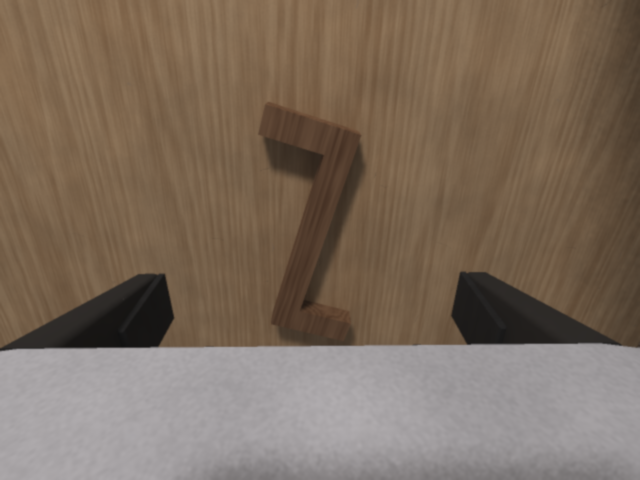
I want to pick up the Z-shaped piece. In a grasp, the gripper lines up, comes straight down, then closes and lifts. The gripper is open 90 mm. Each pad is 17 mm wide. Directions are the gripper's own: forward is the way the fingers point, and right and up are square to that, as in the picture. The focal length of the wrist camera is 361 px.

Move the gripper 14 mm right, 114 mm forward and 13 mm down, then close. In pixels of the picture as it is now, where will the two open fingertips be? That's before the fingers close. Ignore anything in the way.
(262, 207) and (408, 206)

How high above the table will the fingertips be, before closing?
26 mm

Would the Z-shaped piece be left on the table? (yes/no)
yes
